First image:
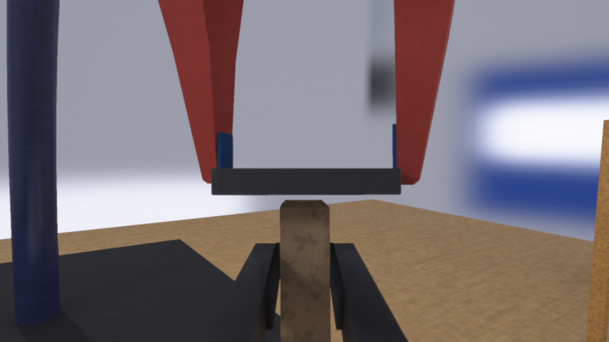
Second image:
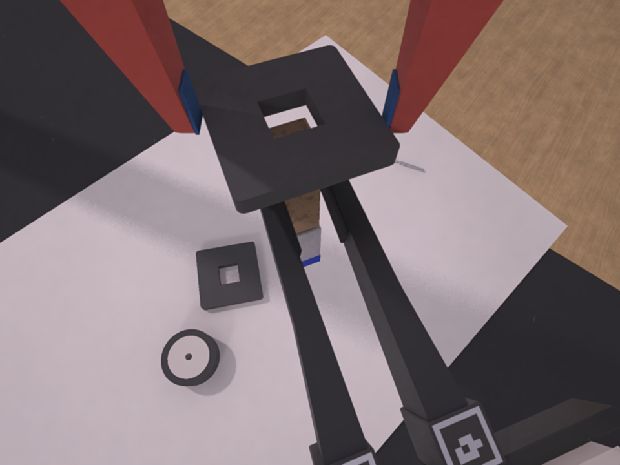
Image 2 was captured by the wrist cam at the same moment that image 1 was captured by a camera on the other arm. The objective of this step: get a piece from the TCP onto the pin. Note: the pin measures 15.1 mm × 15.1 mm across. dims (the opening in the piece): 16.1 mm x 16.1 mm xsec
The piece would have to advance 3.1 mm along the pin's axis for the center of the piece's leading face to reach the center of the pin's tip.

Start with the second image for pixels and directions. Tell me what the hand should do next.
It's lined up and straight, so guide it straight on.
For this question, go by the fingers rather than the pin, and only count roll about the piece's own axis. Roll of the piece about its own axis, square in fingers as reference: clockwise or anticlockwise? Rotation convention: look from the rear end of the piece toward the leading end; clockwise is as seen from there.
Anticlockwise
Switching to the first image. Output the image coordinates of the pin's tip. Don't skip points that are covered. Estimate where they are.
[303, 200]
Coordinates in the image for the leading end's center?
[304, 191]
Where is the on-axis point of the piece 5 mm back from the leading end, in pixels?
[304, 175]
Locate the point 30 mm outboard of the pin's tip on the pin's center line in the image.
[303, 108]
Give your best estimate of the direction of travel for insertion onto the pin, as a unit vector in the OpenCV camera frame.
[0.01, 1.00, -0.01]
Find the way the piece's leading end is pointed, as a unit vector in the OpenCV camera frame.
[0.00, 1.00, -0.02]
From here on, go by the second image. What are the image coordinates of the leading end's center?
[291, 128]
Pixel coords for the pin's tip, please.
[291, 135]
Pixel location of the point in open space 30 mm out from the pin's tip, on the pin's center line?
[286, 53]
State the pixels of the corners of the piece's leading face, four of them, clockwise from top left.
[196, 97], [332, 61], [398, 163], [238, 216]
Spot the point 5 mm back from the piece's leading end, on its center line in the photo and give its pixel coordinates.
[290, 117]
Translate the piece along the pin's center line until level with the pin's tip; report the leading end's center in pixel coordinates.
[292, 135]
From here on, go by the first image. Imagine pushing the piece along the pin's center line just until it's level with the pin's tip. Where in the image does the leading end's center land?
[304, 200]
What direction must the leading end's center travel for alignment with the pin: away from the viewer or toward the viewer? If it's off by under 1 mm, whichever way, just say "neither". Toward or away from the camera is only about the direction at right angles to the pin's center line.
neither
